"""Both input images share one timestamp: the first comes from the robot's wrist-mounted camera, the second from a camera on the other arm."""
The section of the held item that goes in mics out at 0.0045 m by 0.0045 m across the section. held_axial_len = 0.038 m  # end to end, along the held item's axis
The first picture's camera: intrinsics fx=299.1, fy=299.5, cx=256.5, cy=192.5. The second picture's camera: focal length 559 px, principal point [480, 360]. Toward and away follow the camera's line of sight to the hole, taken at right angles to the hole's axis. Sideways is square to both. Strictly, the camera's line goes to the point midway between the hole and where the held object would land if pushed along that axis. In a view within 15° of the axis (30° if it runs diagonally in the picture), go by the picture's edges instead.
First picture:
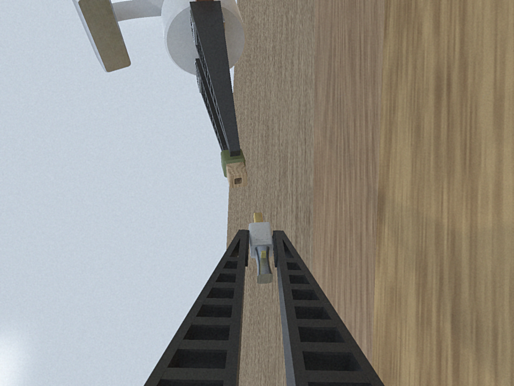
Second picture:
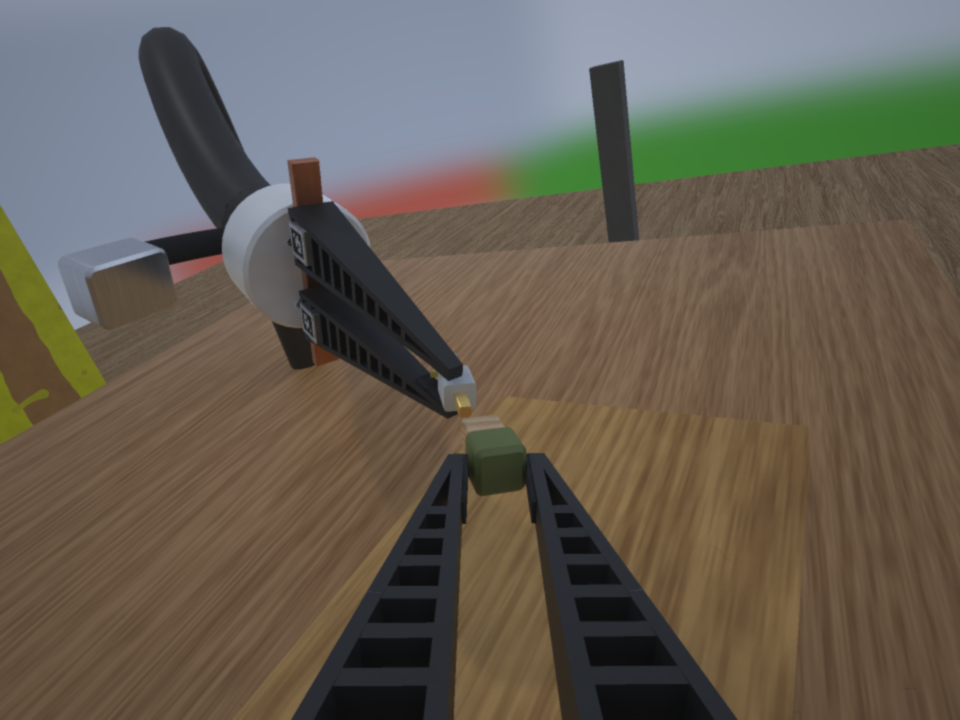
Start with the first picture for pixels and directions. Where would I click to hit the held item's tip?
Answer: [257, 215]
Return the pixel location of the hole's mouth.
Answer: [238, 181]
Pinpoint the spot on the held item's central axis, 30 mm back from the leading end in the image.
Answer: [263, 264]
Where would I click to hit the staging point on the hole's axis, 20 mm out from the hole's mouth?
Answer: [245, 205]
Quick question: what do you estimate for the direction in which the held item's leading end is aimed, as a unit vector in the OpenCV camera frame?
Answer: [-0.09, -0.73, 0.68]
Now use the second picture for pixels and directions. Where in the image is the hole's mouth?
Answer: [479, 432]
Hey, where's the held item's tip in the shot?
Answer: [465, 411]
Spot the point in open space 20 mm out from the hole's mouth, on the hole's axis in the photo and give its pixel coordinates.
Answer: [464, 405]
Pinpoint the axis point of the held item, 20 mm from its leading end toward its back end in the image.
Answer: [454, 383]
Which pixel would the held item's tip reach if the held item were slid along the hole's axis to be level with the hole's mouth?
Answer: [485, 447]
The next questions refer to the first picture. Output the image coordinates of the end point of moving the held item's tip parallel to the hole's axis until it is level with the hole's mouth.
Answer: [247, 182]
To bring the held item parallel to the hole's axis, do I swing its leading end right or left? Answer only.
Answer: Left
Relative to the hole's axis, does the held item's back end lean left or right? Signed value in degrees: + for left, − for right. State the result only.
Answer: 8.8
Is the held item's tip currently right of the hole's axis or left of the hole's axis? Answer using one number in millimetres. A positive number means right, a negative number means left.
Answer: 5
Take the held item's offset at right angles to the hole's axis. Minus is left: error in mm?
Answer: 5 mm
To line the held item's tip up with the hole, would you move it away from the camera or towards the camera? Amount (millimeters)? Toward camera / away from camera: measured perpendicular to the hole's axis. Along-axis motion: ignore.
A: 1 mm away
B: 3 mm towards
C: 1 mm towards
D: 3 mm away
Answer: B
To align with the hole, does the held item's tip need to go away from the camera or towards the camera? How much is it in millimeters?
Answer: Towards, 3 mm
